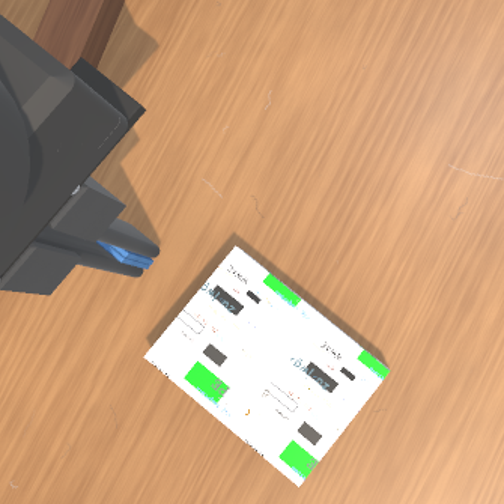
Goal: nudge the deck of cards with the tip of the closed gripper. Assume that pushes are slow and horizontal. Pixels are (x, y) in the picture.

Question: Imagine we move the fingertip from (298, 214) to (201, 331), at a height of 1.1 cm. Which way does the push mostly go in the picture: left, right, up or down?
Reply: down

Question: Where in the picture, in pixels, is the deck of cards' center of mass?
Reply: (269, 363)

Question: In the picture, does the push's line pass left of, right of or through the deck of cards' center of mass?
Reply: Left of it

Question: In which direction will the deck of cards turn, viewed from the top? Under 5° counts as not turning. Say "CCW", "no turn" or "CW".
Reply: CCW
